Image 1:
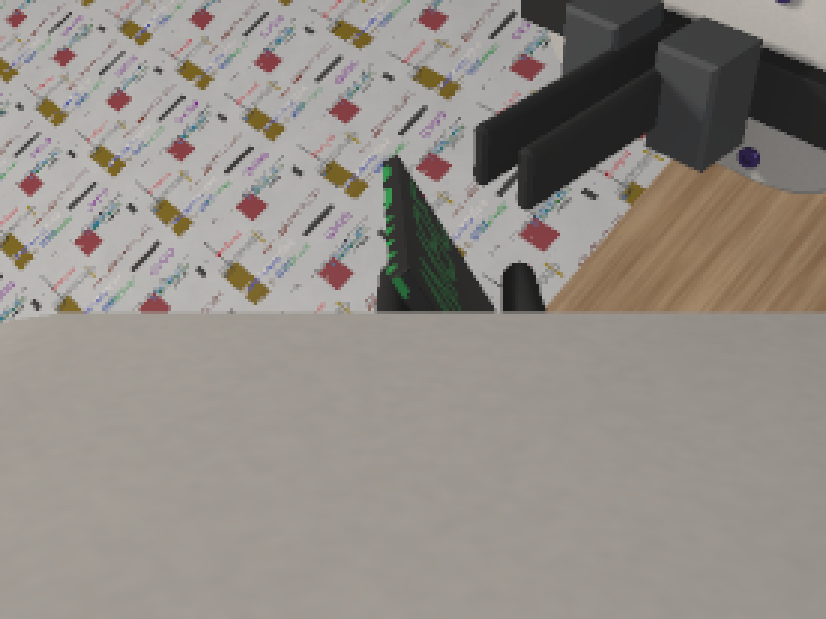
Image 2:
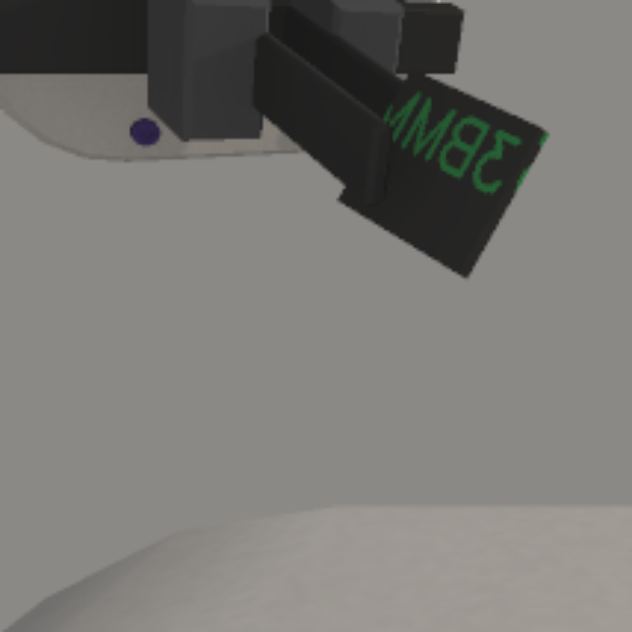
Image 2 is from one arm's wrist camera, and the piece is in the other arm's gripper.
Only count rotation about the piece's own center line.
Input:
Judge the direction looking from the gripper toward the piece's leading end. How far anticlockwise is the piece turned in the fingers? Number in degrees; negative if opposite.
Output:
30

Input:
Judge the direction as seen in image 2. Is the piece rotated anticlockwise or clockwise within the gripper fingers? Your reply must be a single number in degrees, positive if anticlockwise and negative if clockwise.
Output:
-30

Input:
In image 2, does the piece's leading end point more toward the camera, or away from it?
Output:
toward

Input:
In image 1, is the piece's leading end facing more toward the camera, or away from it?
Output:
away
